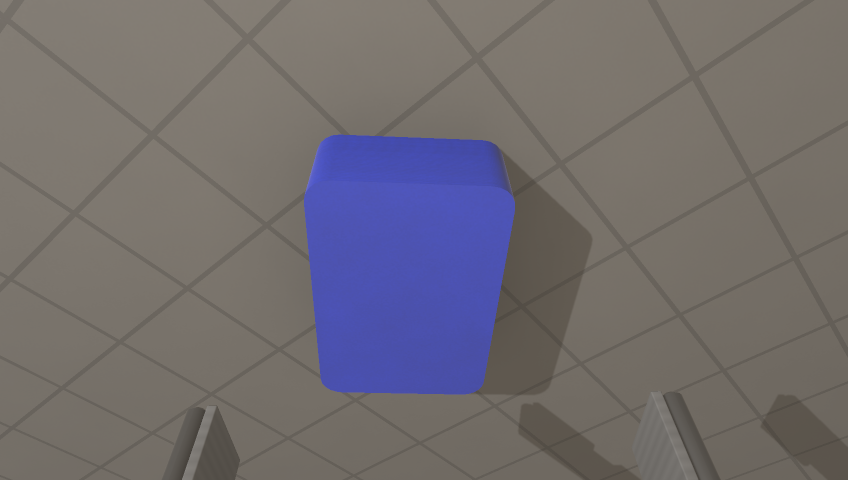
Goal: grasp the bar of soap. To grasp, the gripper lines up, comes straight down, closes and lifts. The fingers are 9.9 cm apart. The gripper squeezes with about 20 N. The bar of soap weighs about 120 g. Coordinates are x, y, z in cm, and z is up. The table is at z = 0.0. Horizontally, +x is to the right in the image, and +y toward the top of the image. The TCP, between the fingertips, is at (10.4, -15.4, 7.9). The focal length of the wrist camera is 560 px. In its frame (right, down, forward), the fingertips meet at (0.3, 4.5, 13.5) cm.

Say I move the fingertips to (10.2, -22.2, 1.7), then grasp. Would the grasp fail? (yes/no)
yes

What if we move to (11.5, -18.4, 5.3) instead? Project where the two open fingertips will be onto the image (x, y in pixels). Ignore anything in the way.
(306, 415) and (625, 405)
